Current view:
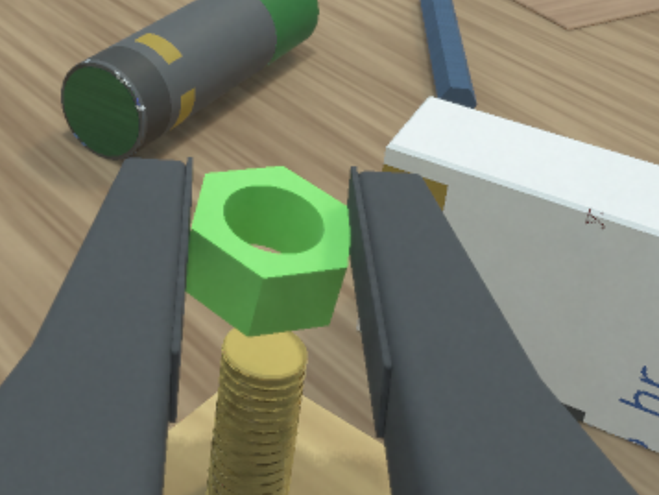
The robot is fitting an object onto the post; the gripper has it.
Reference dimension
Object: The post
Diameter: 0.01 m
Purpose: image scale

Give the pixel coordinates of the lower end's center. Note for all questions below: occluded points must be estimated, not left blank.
[258, 278]
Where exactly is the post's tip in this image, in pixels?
[265, 347]
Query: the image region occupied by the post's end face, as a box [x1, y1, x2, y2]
[223, 320, 307, 376]
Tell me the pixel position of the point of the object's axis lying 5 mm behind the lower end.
[267, 243]
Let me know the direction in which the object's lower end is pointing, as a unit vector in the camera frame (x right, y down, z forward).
[-0.13, 0.84, 0.52]
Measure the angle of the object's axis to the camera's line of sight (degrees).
48 degrees
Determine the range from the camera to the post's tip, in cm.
14.5 cm
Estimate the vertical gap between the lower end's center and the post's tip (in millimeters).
11.8 mm
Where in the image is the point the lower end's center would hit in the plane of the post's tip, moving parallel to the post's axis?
[247, 363]
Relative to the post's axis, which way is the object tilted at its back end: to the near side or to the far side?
Near side
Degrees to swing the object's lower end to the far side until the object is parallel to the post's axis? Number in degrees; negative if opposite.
-5
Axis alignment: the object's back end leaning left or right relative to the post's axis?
Right
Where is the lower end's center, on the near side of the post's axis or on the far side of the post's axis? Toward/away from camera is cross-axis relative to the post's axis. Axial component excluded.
Near side
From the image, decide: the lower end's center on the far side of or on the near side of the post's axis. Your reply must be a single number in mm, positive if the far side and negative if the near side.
-3.2
